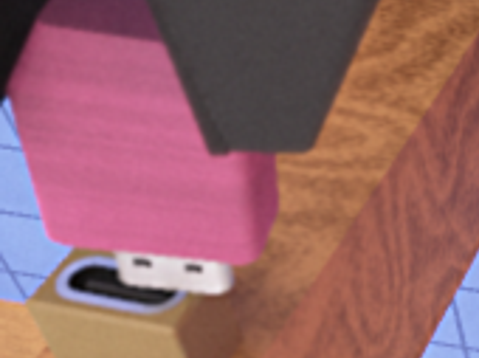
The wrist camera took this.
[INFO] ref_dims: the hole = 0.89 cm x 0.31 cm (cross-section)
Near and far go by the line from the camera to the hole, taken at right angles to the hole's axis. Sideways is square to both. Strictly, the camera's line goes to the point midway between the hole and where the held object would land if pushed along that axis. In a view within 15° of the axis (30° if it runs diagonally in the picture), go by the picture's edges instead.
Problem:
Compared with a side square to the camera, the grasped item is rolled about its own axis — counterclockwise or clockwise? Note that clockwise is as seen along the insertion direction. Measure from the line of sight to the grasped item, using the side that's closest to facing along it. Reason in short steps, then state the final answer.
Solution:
Across its tip, its midline runs from (121,272) to (233,284)
Square to the camera, that would run from (118,289) to (234,268)
So it's rolled about 24° clockwise
So: clockwise

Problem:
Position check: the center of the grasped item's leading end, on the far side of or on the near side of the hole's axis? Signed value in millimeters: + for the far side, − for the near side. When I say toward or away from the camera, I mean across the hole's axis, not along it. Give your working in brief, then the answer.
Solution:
Tip at (178,278), hole at (123,285)
Gap along the axis ≈ 1.7 mm
Pushed straight in, it lands at (183,292)
Its miss has a component of 27.8 px to the near side
Scale that way ≈ 8.75 px/mm
Offset = 27.8 / 8.75 = 3.2 mm
So: -3.2

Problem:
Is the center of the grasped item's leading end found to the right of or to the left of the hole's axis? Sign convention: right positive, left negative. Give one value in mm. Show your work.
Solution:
Tip at (178,278), hole at (123,285)
Gap along the axis ≈ 1.7 mm
Pushed straight in, it lands at (183,292)
Its miss has a component of 52.6 px right
Scale that way ≈ 14.33 px/mm
Offset = 52.6 / 14.33 = 3.7 mm
So: +3.7

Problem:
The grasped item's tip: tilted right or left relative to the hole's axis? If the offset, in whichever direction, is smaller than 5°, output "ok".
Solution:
left

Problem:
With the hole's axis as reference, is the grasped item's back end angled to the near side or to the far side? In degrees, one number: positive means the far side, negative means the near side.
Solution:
-6

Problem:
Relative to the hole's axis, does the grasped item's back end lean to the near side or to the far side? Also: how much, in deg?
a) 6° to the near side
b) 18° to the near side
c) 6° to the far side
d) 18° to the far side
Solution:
a

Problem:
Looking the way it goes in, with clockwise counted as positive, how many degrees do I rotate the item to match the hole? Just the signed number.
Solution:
+13

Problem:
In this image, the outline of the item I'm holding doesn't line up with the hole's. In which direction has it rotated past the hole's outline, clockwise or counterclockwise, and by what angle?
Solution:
Counterclockwise, 13°.
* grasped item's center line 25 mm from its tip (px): (138,52)
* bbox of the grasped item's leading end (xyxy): [119, 262, 234, 294]
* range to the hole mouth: 11.8 cm
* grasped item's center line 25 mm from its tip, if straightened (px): (79,39)
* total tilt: 9°
